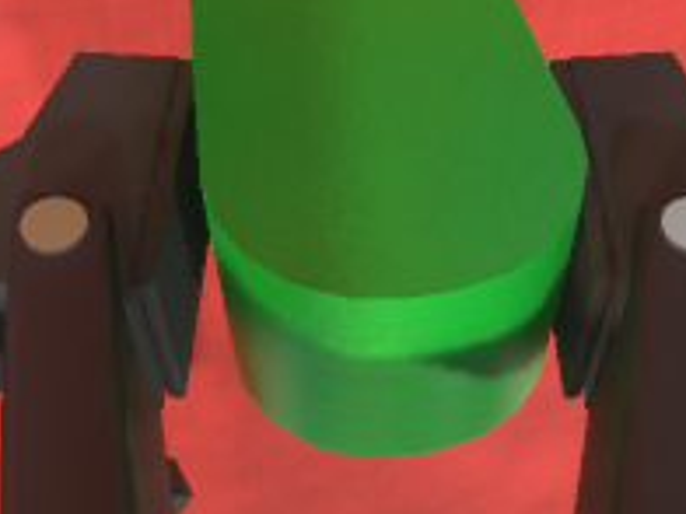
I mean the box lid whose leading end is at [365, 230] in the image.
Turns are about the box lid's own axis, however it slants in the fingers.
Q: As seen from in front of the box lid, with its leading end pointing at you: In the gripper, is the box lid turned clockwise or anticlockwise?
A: Clockwise
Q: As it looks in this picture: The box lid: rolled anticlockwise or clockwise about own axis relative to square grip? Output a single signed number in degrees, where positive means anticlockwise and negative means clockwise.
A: +11
